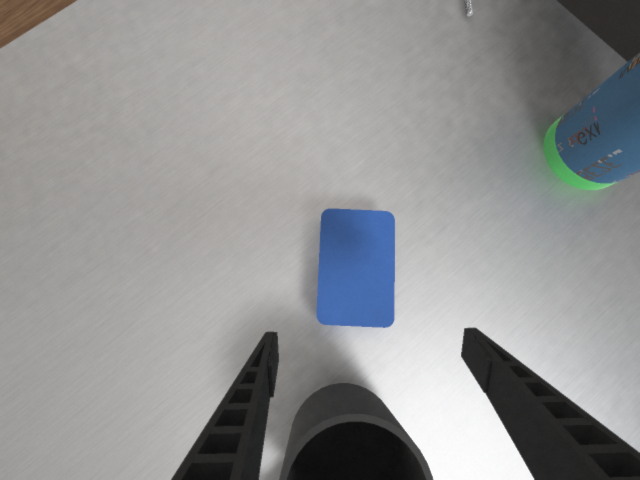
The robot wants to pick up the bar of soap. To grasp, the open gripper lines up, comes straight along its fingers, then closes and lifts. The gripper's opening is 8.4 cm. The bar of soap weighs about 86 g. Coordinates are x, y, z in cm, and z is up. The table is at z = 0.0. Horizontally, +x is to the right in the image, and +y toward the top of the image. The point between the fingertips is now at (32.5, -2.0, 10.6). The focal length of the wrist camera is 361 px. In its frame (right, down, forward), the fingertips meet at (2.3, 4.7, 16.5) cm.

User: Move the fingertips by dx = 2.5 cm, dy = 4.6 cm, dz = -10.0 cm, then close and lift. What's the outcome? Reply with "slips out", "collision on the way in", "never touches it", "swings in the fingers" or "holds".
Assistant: collision on the way in
